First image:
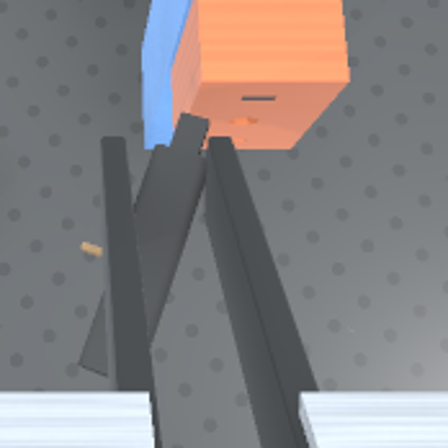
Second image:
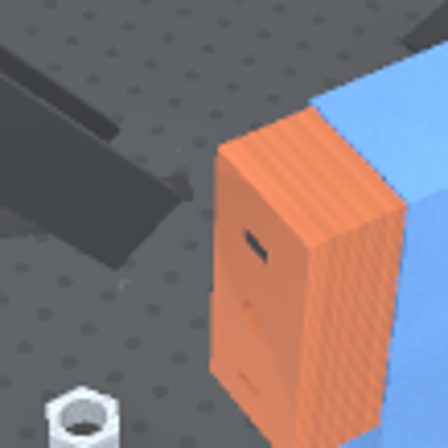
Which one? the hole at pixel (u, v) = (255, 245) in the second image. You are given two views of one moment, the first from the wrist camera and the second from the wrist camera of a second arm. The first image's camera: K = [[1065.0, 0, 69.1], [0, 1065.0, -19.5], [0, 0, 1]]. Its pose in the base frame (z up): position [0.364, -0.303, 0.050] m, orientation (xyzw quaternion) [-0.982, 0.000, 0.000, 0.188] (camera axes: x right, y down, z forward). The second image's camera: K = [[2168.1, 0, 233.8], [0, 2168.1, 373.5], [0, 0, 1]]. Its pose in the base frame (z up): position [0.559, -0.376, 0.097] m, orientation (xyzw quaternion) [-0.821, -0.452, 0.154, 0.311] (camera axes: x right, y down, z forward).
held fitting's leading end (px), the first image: (196, 117)
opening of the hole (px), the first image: (258, 98)
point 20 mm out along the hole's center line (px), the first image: (266, 227)
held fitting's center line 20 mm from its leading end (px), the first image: (153, 241)
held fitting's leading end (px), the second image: (189, 187)
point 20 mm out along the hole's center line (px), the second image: (128, 302)
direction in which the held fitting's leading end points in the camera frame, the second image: [0.98, -0.12, 0.18]
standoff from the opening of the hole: 4.0 mm
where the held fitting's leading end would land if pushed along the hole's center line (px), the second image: (214, 176)
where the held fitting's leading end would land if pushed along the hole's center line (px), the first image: (194, 91)
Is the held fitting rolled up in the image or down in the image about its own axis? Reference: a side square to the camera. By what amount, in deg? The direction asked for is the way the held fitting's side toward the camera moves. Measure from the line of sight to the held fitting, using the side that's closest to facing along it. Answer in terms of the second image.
Can't tell exactly from this view: somewhere between 14° down and 71° down. I'd look again from closer, or from another side.
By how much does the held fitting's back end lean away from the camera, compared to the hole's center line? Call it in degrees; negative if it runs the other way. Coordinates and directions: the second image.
12
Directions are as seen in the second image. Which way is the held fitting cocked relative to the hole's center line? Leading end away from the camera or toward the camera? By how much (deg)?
12° toward
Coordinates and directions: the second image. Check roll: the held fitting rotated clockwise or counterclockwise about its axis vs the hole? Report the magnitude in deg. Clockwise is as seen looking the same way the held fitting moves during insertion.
Hard to tell from this view: probably between 12° clockwise and 17° counterclockwise. I'd look again from closer, or from another side.
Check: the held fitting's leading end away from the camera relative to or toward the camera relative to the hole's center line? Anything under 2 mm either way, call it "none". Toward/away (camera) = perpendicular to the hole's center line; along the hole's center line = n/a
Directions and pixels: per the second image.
away
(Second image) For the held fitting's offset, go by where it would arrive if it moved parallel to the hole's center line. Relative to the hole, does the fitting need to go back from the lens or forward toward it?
Forward toward the lens, 3.4 mm.
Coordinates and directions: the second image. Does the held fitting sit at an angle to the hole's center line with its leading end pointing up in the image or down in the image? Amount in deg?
17° down
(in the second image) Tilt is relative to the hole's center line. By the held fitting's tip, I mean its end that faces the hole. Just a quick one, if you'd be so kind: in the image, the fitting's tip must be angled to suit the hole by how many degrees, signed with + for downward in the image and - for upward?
-17°
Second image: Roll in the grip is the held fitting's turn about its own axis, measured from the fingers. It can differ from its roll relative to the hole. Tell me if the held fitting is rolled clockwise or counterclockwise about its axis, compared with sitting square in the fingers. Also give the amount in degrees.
Can't tell exactly from this view: somewhere between 1° counterclockwise and 30° counterclockwise. I'd look again from closer, or from another side.
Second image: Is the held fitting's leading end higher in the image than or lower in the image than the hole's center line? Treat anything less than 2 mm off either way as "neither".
higher
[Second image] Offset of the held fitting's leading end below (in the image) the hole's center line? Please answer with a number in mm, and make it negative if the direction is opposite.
-10.7
